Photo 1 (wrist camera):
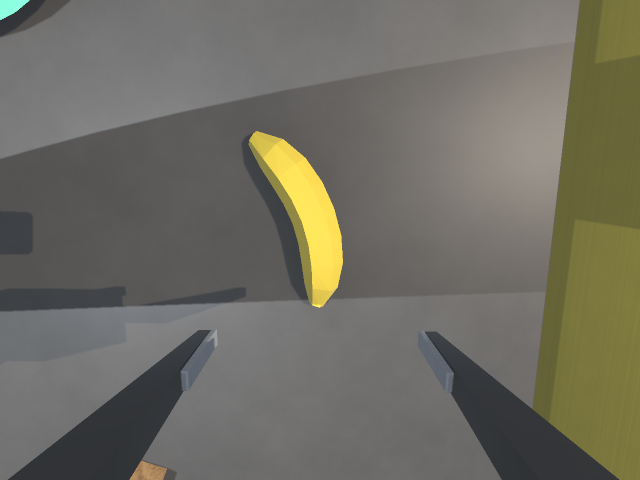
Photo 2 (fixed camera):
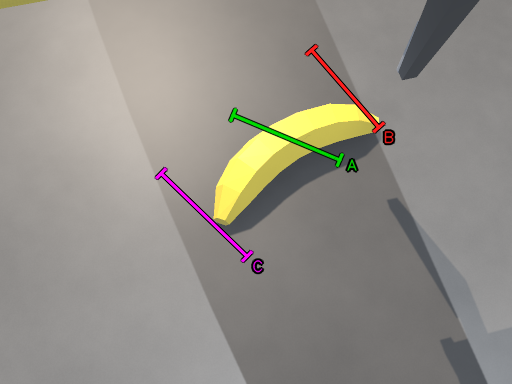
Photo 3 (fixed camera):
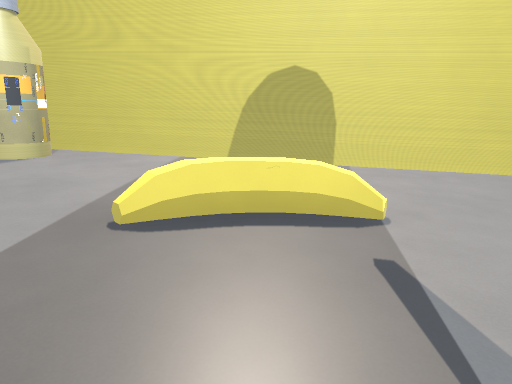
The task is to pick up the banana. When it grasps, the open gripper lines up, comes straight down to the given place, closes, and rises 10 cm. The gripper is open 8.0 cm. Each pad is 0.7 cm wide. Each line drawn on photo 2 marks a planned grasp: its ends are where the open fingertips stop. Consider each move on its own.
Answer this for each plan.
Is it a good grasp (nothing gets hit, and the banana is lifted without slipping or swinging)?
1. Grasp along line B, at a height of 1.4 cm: No
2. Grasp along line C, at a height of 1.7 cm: No
